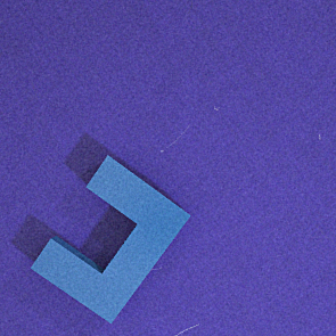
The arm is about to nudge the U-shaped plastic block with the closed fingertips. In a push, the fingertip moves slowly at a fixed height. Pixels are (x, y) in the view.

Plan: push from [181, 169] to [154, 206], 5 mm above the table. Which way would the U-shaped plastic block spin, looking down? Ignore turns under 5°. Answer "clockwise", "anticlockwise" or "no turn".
no turn
